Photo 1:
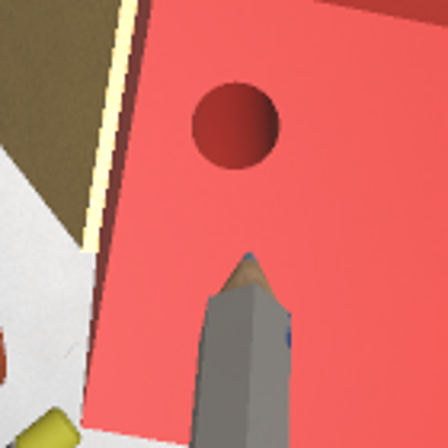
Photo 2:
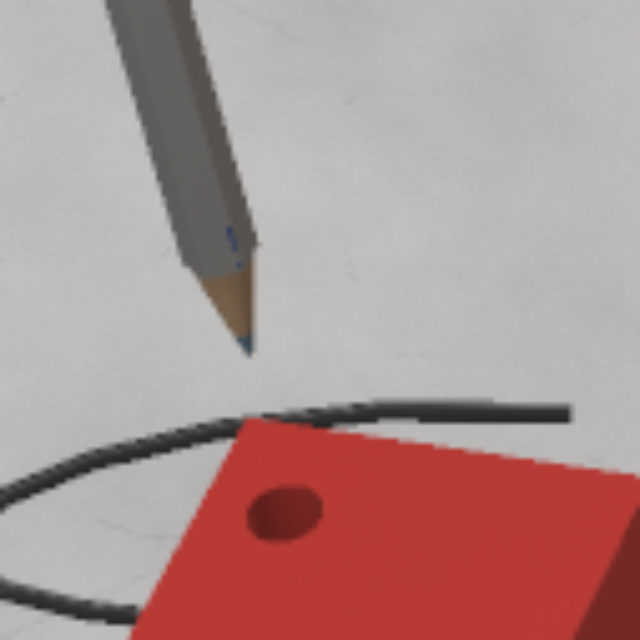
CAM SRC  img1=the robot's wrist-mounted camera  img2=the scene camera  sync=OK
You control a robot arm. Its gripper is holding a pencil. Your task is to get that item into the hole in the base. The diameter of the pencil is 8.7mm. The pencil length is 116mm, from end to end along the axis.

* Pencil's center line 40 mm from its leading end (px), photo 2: (173,90)
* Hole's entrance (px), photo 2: (284,513)
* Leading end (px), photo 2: (249,353)
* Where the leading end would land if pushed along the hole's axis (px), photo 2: (294,516)

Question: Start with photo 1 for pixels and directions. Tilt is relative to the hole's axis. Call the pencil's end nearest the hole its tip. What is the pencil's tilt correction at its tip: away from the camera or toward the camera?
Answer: The tip needs 3° toward the camera.

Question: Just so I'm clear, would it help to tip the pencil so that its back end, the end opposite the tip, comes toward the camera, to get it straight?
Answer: No
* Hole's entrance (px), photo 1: (235,126)
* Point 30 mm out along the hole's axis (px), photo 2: (236,339)
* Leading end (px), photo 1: (249,256)
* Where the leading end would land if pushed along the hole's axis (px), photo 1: (247,131)
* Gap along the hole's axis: 28.0 mm

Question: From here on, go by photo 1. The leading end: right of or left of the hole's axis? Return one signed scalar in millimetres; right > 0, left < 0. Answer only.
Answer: 1.2

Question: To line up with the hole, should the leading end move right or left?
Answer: Left

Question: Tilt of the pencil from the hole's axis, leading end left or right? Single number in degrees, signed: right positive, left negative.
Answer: 2

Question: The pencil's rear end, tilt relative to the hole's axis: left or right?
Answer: Left

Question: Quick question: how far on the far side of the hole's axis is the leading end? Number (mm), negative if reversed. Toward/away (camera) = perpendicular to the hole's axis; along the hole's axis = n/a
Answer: 0.5

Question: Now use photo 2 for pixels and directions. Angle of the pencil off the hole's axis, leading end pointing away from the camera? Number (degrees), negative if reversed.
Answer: -3
